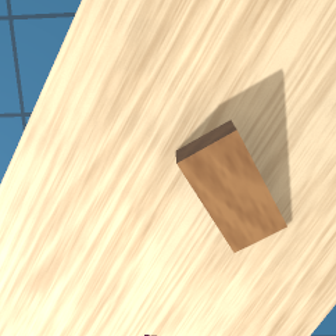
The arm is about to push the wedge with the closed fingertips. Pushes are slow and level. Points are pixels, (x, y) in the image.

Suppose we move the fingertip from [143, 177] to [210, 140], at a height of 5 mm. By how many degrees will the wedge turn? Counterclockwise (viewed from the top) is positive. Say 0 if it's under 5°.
-36
